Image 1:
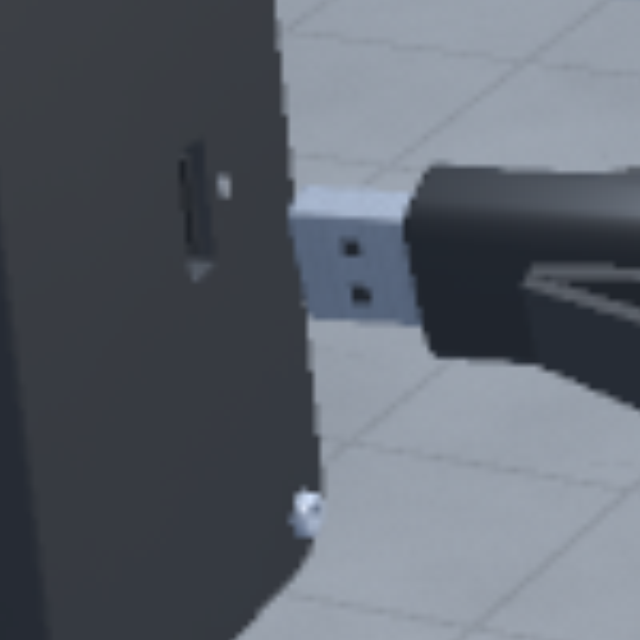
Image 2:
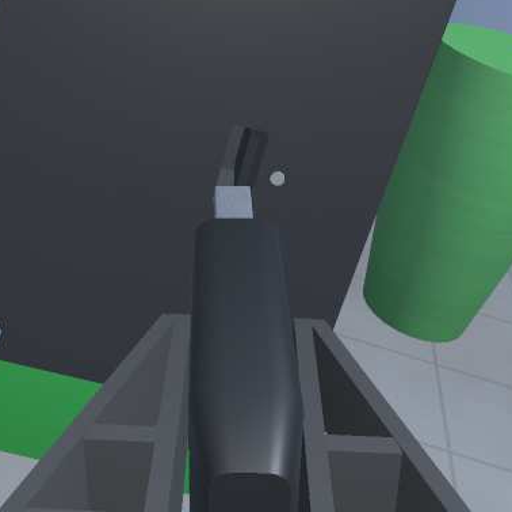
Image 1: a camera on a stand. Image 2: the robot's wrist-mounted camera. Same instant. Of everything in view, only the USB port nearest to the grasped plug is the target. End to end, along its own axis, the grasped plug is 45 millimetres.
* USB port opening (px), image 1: (197, 210)
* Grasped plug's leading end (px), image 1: (304, 251)
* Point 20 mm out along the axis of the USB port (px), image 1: (399, 228)
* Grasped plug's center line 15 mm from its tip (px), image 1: (461, 262)
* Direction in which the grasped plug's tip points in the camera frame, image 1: [-0.90, -0.06, 0.44]
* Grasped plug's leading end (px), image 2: (231, 225)
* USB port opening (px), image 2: (240, 168)
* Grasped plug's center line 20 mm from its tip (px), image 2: (237, 323)
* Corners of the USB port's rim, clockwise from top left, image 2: (233, 124), (269, 133), (246, 211), (211, 203)
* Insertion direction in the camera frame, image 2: [0.07, -0.39, 0.92]
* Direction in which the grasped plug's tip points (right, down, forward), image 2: [0.02, -0.41, 0.91]
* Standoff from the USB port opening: 10.5 mm
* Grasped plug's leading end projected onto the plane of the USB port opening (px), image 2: (233, 187)
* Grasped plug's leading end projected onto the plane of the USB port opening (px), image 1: (199, 242)
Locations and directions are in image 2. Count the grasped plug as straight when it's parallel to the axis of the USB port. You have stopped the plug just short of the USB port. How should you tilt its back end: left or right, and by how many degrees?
Left, 3.1°
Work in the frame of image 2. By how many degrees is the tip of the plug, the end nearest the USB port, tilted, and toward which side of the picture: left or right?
3.1° to the left
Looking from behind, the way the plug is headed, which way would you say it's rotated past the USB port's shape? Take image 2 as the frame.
Counterclockwise.
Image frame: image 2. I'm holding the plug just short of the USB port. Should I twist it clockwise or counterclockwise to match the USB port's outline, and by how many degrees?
Clockwise, 13.6 degrees.
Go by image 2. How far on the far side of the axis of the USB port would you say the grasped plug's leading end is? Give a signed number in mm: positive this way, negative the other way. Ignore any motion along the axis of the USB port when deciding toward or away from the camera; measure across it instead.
3.0
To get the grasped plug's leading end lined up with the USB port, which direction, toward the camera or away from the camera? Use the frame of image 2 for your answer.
Toward
